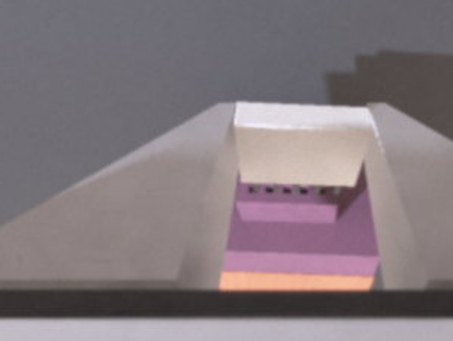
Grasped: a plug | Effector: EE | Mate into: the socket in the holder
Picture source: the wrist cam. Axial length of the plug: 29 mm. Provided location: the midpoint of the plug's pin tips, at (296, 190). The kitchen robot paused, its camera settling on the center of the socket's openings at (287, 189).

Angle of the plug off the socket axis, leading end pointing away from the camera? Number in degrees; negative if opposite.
0.9

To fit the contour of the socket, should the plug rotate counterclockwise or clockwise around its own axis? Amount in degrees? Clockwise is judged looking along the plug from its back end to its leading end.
clockwise, 2.7°

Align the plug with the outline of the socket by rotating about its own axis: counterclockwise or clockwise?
clockwise

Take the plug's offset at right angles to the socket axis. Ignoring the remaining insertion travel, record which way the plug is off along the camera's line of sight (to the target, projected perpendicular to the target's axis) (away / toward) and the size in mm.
Toward, 8 mm

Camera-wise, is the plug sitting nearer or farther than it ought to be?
nearer
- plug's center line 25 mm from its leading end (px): (303, 127)
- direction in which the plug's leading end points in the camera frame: [-0.07, 0.59, 0.80]
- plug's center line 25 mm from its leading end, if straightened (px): (292, 126)
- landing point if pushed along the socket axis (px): (298, 213)
